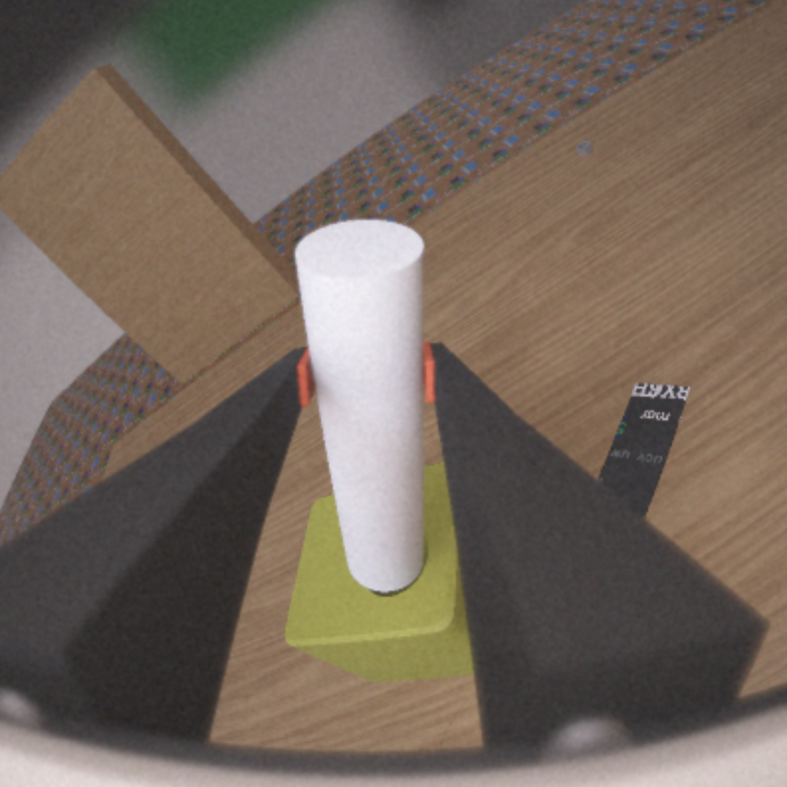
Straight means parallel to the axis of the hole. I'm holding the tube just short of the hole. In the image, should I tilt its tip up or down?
Up

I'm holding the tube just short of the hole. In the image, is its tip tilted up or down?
Down

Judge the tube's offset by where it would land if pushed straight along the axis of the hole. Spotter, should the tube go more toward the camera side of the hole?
No

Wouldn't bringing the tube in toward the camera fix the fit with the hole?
No

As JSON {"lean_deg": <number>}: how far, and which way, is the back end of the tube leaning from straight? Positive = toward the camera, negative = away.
{"lean_deg": 23}

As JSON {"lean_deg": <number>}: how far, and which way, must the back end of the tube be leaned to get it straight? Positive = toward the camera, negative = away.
{"lean_deg": -23}

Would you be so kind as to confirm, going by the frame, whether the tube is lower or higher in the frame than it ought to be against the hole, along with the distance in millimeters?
Lower, 1.7 mm

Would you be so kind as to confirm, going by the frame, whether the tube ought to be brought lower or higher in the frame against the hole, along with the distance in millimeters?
Higher, 1.7 mm
